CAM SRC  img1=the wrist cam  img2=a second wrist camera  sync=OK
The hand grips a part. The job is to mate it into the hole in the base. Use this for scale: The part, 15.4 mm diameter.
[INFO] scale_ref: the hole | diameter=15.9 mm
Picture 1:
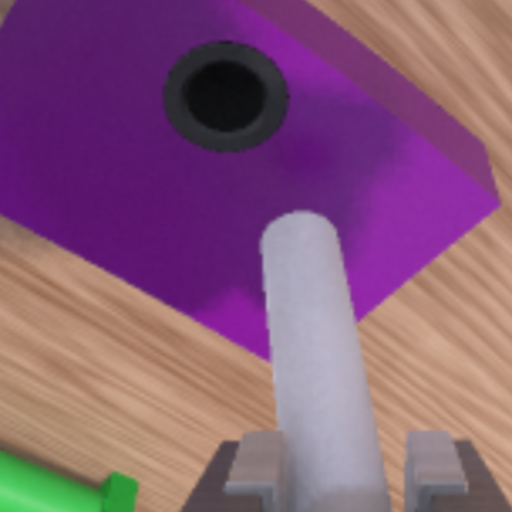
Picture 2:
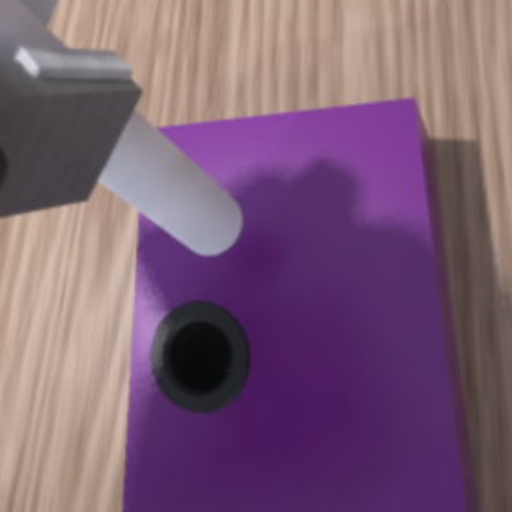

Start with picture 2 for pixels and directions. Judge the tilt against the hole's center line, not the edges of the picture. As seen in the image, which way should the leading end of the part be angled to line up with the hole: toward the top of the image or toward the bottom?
top
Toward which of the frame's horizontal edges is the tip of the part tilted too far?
Toward the bottom edge
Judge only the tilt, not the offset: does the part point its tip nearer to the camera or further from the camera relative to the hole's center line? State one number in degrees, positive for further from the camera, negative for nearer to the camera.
-6.3
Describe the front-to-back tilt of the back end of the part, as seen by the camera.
Leaning away from the camera
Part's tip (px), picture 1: [299, 243]
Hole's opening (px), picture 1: [224, 100]
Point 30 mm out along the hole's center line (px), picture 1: [205, 176]
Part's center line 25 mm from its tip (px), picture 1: [311, 325]
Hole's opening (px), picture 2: [197, 354]
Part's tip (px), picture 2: [211, 223]
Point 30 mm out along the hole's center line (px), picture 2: [144, 336]
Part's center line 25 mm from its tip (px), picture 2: [160, 181]
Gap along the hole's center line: 16 mm
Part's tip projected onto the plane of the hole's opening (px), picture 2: [234, 240]
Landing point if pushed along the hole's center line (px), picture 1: [302, 200]
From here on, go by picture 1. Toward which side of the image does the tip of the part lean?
Left
